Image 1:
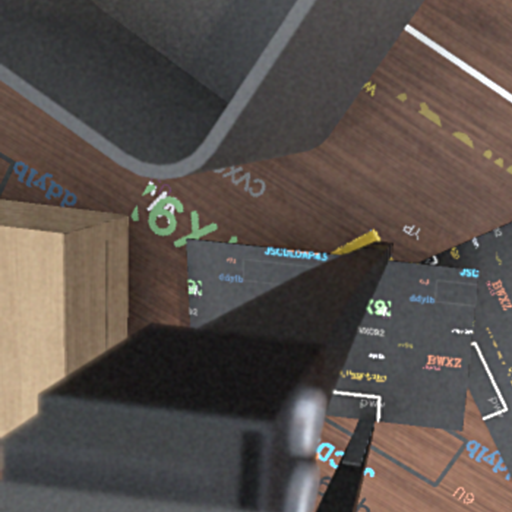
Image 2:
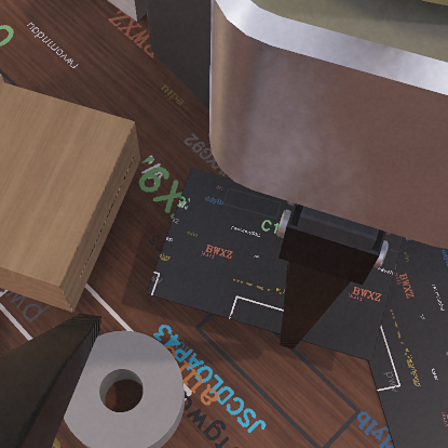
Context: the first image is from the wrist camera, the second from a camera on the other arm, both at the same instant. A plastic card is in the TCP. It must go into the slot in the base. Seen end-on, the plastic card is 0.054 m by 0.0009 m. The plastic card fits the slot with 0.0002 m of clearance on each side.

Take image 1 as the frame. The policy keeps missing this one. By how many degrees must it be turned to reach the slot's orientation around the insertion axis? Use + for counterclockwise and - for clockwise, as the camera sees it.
-5.4°
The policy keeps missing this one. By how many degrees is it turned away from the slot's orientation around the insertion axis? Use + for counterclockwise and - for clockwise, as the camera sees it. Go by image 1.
5.4°
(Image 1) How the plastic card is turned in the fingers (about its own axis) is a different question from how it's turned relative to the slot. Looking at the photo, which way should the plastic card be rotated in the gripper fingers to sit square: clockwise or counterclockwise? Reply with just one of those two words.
clockwise
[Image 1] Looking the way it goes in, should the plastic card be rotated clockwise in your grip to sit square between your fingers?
Yes
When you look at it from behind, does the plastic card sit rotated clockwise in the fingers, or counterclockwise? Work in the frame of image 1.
counterclockwise
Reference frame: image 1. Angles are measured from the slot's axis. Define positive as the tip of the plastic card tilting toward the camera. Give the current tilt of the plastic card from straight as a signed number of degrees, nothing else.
-1.7
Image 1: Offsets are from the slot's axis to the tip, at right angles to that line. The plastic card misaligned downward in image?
No
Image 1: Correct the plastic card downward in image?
Yes
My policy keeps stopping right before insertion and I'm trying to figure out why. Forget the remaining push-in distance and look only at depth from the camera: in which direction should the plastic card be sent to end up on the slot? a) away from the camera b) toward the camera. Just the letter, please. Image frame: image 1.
b
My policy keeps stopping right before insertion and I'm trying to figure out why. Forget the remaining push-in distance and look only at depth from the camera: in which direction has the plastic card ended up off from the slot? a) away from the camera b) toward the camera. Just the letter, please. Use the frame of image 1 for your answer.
a
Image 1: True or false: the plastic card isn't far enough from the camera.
False
